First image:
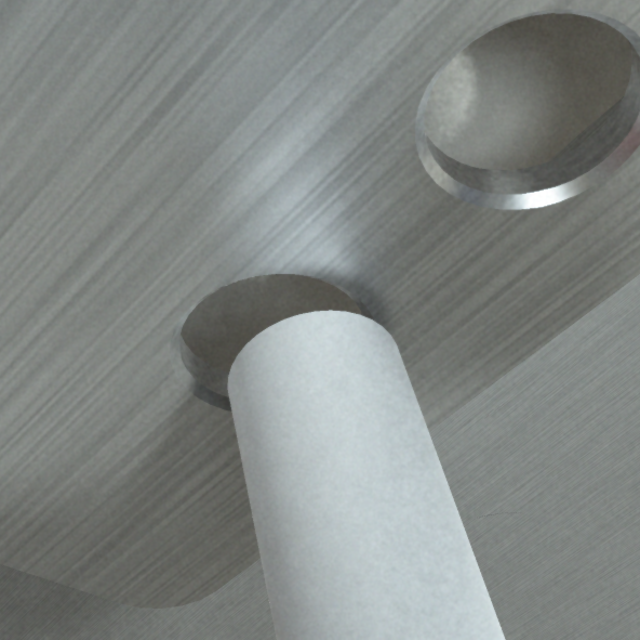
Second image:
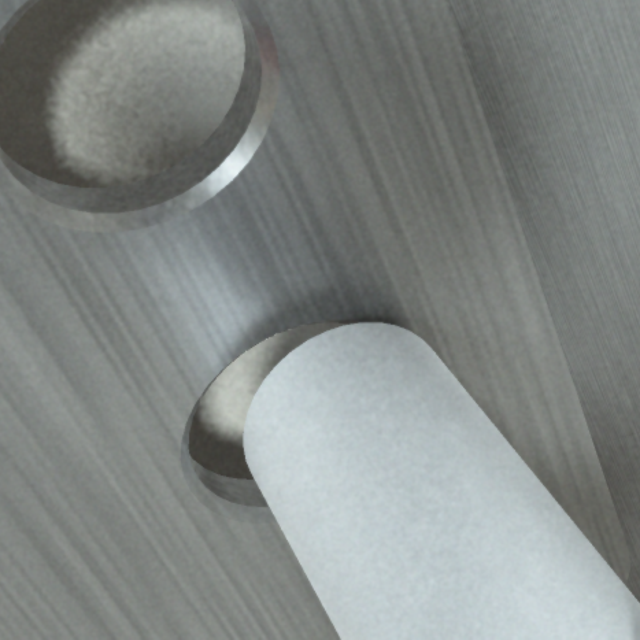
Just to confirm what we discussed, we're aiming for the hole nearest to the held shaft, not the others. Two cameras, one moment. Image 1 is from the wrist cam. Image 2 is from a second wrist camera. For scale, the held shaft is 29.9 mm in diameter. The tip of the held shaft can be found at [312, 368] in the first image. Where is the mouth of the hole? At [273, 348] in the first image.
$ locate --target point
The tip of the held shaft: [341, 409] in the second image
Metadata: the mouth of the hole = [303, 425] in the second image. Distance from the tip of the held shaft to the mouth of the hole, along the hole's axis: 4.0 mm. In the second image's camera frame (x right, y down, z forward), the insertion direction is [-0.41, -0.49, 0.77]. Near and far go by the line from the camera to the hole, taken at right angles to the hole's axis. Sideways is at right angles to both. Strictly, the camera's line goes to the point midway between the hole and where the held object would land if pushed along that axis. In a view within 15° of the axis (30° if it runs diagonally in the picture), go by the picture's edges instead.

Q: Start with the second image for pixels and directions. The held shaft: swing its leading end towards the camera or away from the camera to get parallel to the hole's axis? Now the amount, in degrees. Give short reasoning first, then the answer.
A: Leading end at [341, 409]
30 mm back along its center line: [432, 544]
If it were straight, that would be at [435, 562]
The difference has a component of 15.6 px towards the camera
At about 5.09 px/mm, that's 15.6 / 5.09 = 3.1 mm
Its back end leans asin(3.1 / 30) = 6° that way, so its leading end points away from the camera
Answer: 6° towards

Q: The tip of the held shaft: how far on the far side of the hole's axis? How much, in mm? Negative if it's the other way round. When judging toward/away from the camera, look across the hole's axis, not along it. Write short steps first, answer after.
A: The second image: leading end at [341, 409], hole at [303, 425]
The first image: leading end at [312, 368], hole at [273, 348]
Let g be the gap along the axis, d the offset away from the second image's camera, and s the offset to the right in the second image
s ≈ 5.6 mm
In the second image it looks 0.8 mm out along the axis: 0.72 g + 0.69 d - 0.01 s = 0.8
In the first image it looks 6.1 mm across the axis (right is positive): -0.67 d + 0.75 s = 6.1
Solving: g = 3.9 mm, d = -2.8 mm
Answer: -2.8

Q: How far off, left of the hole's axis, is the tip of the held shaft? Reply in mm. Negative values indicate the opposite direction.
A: -5.6
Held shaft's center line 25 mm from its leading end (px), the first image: [343, 481]
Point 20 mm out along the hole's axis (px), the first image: [285, 441]
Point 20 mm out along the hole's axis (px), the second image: [359, 522]
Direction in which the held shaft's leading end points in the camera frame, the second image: [-0.39, -0.40, 0.83]
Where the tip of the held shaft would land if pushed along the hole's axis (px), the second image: [330, 391]
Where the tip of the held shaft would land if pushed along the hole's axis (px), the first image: [309, 350]
